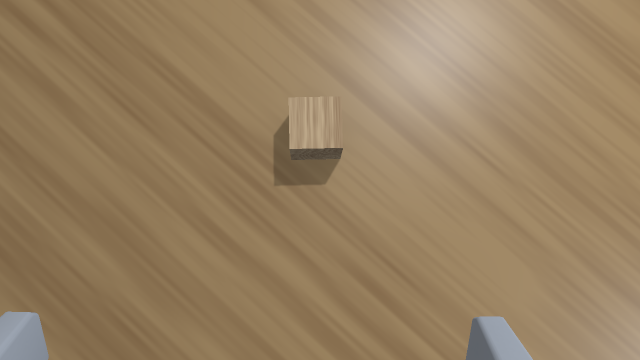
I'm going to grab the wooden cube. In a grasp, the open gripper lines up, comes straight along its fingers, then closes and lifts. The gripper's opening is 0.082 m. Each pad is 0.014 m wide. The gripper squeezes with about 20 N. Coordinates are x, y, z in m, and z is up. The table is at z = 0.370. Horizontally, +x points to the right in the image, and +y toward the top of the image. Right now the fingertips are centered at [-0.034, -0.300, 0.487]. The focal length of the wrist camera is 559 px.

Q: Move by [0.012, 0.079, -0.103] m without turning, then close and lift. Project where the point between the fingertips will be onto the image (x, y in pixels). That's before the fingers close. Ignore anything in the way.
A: [315, 105]

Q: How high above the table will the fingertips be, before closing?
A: 0.014 m

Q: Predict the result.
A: It's held firmly, and lifts cleanly.
